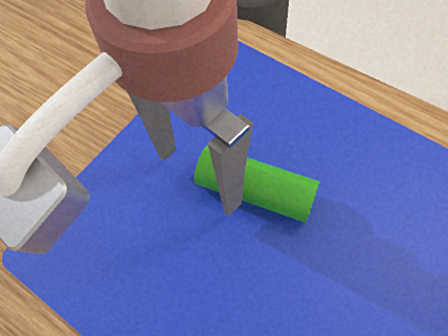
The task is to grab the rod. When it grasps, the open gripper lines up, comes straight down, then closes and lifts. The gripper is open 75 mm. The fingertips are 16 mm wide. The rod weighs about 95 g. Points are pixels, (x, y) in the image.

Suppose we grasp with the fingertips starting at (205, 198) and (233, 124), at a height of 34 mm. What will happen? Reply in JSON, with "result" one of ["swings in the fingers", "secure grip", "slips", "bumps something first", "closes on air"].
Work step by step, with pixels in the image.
Way in: clear.
The fingers overlap it by 2 mm from their tips.
They meet a corner or a slope.
That's too steep for friction to hold.
Answer: {"result": "slips"}
